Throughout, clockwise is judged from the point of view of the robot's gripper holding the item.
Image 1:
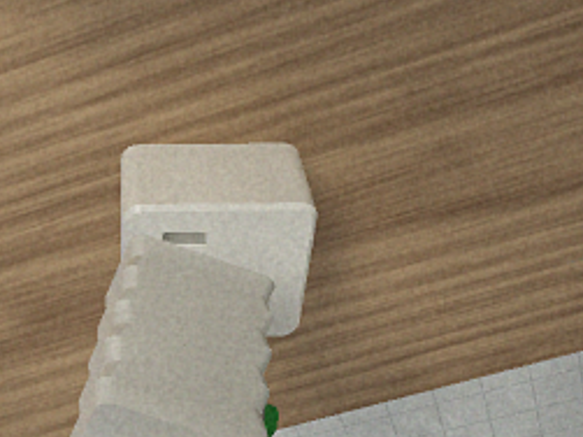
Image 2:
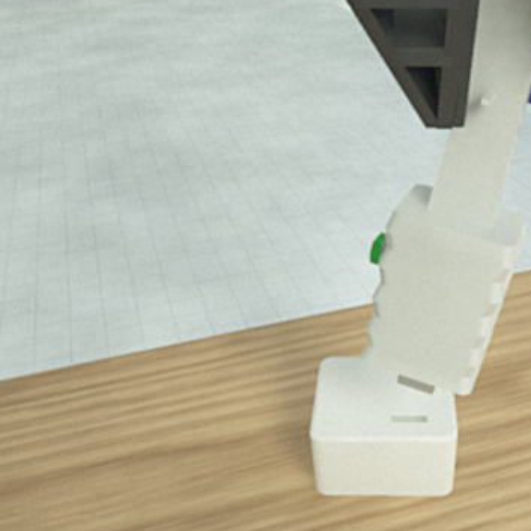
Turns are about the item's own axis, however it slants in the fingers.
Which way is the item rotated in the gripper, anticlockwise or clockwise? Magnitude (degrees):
16° clockwise
